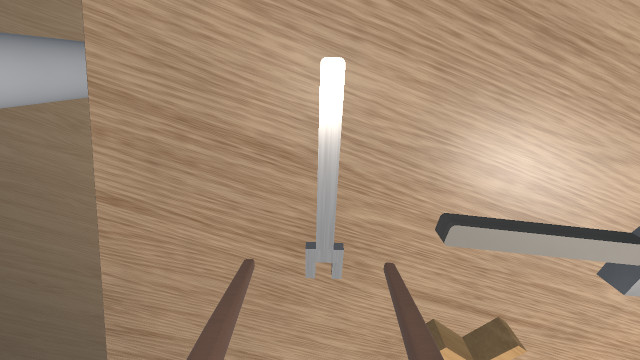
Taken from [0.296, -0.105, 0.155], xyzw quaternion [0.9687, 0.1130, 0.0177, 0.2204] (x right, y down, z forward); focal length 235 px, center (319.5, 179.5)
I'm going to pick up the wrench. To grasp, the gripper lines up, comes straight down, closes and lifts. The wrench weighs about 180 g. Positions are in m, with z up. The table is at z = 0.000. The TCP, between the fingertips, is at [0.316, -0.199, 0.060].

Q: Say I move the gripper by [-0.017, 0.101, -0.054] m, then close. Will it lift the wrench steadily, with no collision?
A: No.
